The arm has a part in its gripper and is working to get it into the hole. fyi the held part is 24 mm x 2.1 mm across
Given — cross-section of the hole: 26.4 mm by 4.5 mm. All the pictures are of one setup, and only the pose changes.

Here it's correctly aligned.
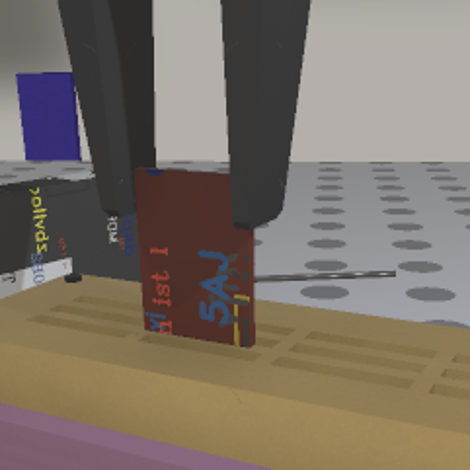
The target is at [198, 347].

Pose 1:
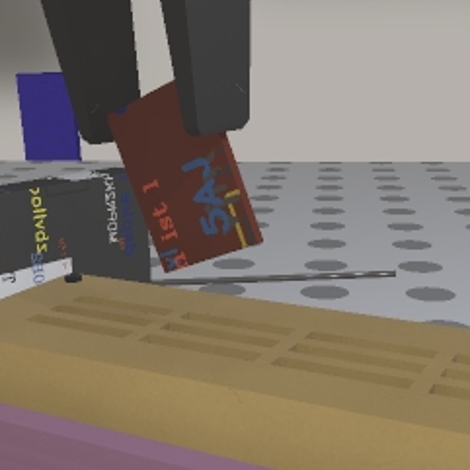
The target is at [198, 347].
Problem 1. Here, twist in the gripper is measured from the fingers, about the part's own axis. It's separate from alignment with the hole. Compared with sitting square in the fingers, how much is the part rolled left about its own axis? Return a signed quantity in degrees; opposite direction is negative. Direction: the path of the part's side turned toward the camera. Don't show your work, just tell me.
-8
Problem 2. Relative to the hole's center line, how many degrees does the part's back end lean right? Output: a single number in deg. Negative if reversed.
-18
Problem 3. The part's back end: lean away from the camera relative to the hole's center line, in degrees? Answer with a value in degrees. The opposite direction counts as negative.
12
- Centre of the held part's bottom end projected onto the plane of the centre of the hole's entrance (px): [214, 342]

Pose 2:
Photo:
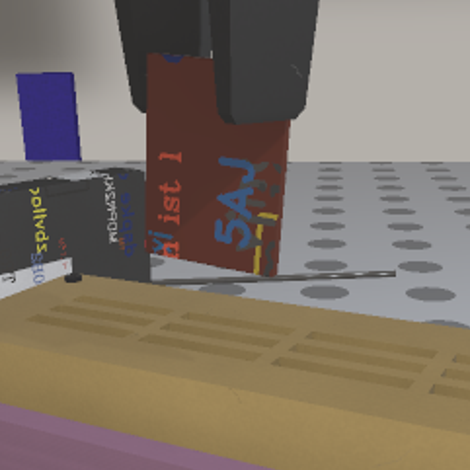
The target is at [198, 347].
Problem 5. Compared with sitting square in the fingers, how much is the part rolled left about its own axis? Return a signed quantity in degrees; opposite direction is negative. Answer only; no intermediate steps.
-29
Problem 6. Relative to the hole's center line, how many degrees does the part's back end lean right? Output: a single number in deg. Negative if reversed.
4
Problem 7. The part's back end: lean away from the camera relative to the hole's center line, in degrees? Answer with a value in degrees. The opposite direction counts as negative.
-2
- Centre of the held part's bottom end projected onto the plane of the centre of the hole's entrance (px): [212, 379]

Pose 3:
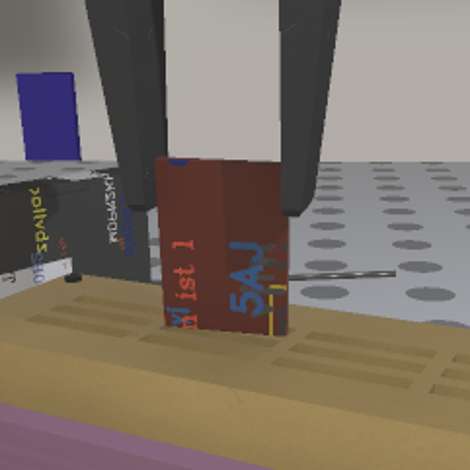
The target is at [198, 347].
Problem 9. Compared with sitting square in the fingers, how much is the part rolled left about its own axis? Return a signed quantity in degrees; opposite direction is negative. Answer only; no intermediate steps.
0
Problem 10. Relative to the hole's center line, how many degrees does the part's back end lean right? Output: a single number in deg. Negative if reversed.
0
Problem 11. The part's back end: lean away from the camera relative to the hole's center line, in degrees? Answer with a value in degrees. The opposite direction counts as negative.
-4
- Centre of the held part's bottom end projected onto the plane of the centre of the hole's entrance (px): [226, 351]

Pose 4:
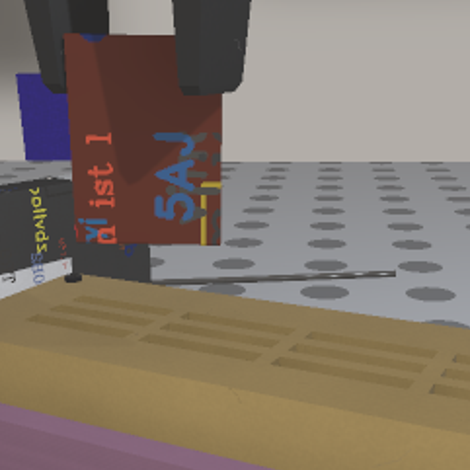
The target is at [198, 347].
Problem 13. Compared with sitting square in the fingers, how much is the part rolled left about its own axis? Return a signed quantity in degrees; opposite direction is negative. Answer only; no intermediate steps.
-27
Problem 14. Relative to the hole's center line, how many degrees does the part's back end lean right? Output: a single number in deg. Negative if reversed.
2
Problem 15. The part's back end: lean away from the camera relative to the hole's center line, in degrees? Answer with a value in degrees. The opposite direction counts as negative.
1
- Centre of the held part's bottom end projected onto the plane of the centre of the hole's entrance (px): [157, 377]

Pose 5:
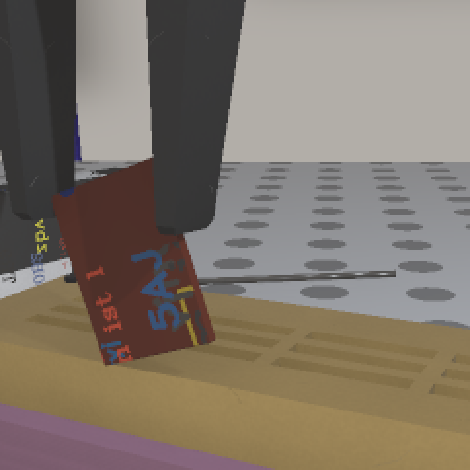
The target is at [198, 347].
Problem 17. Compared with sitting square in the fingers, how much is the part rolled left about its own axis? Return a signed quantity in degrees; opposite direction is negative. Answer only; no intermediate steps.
2
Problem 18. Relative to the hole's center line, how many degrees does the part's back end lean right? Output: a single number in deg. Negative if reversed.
-14
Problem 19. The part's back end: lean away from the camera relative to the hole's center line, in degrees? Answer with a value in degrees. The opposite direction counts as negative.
14
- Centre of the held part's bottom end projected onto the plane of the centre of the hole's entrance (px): [159, 375]

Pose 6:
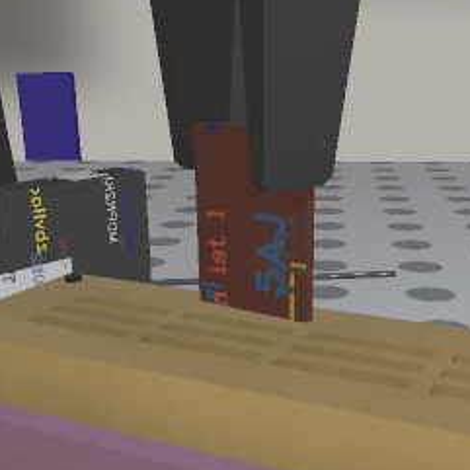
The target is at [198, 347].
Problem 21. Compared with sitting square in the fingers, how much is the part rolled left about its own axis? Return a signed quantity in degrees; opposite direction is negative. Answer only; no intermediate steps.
-21
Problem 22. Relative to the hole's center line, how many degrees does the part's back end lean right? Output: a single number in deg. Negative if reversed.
0
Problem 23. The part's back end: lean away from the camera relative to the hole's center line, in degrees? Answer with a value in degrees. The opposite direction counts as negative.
1
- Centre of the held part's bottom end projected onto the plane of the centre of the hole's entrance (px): [254, 364]

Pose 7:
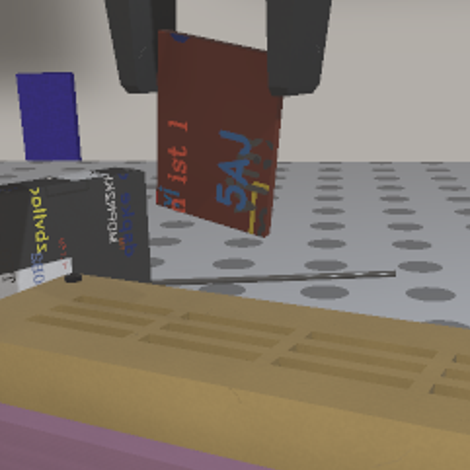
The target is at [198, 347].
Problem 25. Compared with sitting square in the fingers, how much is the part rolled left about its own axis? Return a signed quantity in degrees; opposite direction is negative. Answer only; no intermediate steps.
2
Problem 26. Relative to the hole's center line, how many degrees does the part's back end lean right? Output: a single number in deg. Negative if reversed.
4
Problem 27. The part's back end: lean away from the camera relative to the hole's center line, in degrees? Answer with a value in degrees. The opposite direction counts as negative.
-13
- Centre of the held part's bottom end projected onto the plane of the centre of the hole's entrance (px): [215, 339]
